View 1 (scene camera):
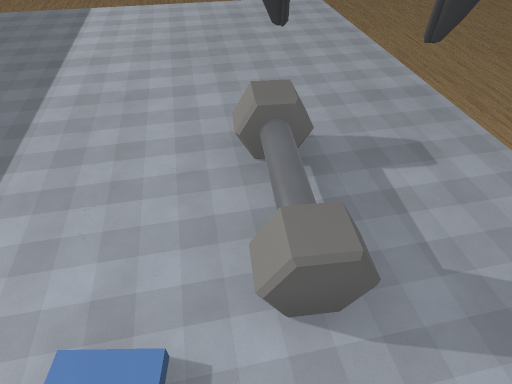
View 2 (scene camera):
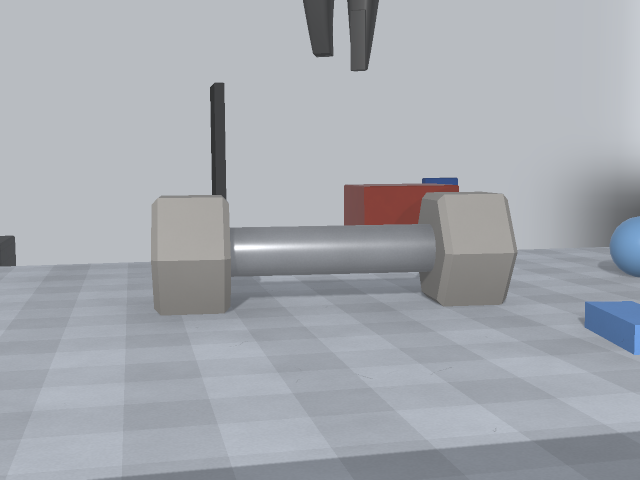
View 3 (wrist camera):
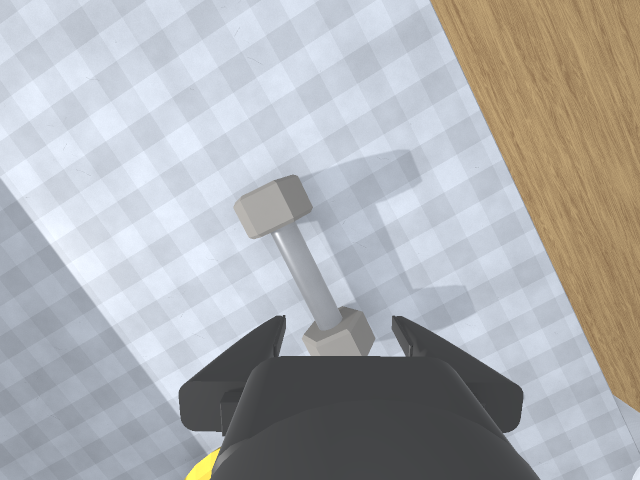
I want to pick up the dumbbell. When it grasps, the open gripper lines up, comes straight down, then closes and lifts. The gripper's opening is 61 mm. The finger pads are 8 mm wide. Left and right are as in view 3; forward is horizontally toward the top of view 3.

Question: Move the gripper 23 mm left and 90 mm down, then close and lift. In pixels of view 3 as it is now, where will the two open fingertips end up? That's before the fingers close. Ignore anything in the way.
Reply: (273, 276) and (341, 276)

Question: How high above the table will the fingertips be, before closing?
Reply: 30 mm

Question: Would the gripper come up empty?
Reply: Yes.
